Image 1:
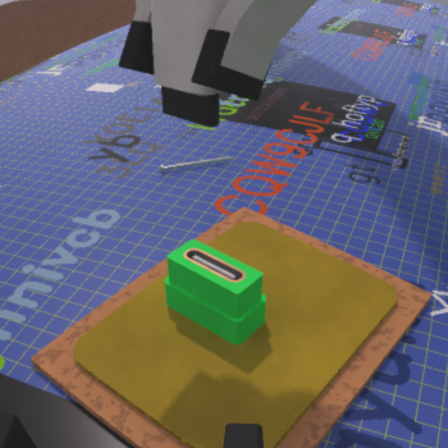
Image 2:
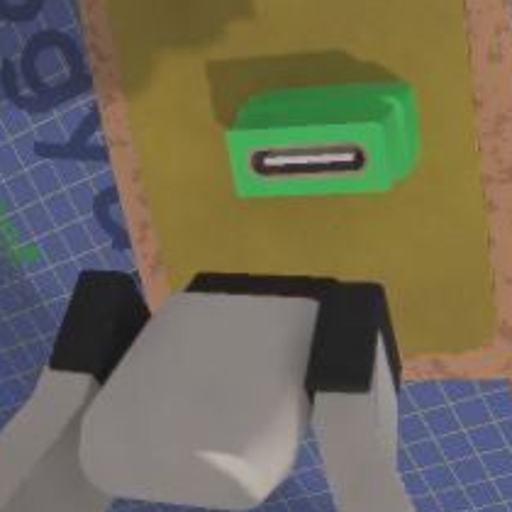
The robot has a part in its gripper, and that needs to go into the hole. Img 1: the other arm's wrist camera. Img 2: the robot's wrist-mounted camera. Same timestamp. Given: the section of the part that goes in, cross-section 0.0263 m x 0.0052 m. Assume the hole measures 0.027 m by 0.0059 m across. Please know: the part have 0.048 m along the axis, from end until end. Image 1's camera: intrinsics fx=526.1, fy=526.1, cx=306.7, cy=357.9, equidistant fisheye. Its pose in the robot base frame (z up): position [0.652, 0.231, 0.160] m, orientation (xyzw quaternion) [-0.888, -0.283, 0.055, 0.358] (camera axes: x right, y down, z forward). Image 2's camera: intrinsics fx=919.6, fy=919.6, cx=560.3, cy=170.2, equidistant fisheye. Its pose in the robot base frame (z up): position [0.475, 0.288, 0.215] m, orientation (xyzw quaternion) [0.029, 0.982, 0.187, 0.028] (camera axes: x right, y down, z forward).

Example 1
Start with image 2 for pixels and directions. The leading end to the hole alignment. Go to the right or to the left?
Left
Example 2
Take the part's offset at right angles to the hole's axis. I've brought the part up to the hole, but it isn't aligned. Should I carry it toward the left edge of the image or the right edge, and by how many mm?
The left edge, 11.2 mm
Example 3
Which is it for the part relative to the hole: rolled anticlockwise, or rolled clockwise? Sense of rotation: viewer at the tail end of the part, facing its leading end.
Clockwise
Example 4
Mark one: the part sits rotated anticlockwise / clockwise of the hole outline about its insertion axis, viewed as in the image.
clockwise
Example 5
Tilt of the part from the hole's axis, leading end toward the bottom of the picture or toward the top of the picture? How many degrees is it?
0°
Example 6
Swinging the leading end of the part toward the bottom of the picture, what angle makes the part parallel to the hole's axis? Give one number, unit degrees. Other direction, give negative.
0
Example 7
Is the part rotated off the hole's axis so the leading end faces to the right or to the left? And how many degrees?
3° left
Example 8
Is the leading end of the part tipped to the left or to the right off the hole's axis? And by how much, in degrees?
3° left
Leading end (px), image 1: x=190, y=118
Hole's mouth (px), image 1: x=213, y=264
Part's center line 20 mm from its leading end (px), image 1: x=188, y=62
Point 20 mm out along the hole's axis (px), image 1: x=213, y=222
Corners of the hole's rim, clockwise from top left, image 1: x=183, y=255, x=193, y=248, x=245, y=274, x=235, y=282
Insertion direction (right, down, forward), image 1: [-0.11, 0.67, 0.74]
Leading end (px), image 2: x=267, y=287
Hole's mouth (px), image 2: x=306, y=160
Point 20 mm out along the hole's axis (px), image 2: x=277, y=196
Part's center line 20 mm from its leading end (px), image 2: x=231, y=354
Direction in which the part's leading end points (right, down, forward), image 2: [-0.01, -0.38, 0.93]
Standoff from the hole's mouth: 58.4 mm
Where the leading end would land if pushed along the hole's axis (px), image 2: x=354, y=159
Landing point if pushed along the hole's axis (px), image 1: x=193, y=253
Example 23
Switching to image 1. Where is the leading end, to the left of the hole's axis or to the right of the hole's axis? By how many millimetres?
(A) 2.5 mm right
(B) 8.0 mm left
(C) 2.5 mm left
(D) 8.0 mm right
B
